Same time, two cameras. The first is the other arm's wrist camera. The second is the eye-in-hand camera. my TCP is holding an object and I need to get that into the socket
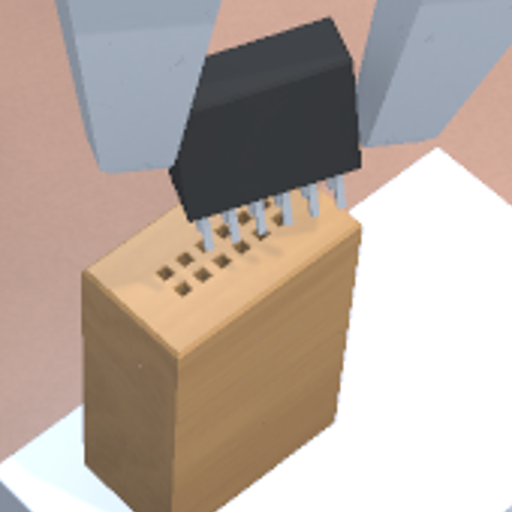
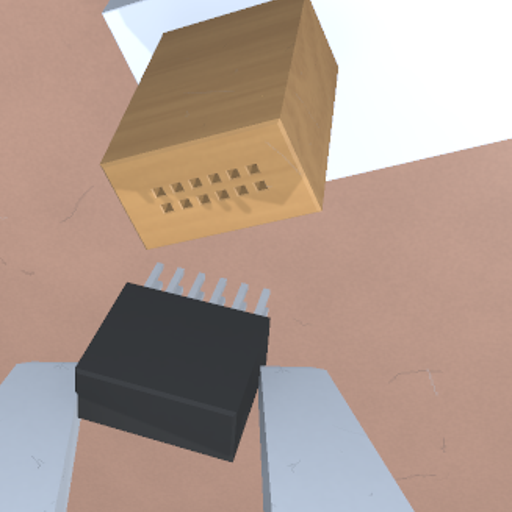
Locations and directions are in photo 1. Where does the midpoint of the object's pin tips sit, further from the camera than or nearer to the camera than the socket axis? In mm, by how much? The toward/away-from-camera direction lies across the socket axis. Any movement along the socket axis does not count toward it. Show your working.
Photo 1: leading end at [270, 217], socket at [222, 245]
Photo 2: leading end at [212, 287], socket at [208, 189]
Let g be the gap along the axis, d the offset away from photo 1's camera, and s the offset to the right in photo 1
s ≈ 4.3 mm
In photo 1 it looks 2.8 mm out along the axis: 0.62 g + 0.78 d - 0.01 s = 2.8
In photo 2 it looks 10.3 mm out along the axis: 0.65 g - 0.75 d + 0.13 s = 10.3
Solving: g = 10.0 mm, d = -4.3 mm
Answer: Nearer, 4.3 mm
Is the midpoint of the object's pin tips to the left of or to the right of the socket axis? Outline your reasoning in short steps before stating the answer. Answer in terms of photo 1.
Leading end at [270, 217], socket at [222, 245]
Gap along the axis ≈ 10.1 mm
Pushed straight in, it lands at [264, 284]
Its miss has a component of 44.7 px to the right
Scale that way ≈ 10.41 px/mm
Offset = 44.7 / 10.41 = 4.3 mm
Answer: Right
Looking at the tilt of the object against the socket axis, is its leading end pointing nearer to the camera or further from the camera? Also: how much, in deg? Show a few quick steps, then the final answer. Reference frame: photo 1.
If it were straight, the object would be seen about 39° from end-on
It's seen about 42° from end-on
Its back end leans 42 - 39 = 3° further from the camera, so its leading end points nearer to the camera
Answer: Nearer, 3 degrees
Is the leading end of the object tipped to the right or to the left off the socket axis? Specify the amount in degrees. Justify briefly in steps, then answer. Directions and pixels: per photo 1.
Leading end at [270, 217]
10 mm back along its center line: [261, 141]
If it were straight, that would be at [277, 145]
The difference has a component of 16.3 px to the left
At about 11.3 px/mm, that's 16.3 / 11.3 = 1.4 mm
Its back end leans asin(1.4 / 10) = 8° that way, so its leading end points to the right
Answer: Right, 8 degrees
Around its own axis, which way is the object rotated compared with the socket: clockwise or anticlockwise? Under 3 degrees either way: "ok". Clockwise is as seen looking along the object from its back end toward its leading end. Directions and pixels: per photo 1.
Clockwise
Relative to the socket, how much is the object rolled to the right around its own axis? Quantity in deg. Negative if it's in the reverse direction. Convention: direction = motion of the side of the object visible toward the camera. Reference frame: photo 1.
-25
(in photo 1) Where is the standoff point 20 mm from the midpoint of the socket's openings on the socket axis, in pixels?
[231, 105]
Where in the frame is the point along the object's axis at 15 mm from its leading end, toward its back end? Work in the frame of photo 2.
[167, 384]
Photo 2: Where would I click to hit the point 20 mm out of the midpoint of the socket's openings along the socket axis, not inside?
[172, 314]
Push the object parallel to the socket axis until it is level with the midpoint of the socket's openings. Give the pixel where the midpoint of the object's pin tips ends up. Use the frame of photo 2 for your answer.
[227, 227]
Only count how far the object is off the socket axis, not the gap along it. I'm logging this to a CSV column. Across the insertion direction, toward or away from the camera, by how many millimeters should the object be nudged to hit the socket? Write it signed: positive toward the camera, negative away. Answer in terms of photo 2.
5.0
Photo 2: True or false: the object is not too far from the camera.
False
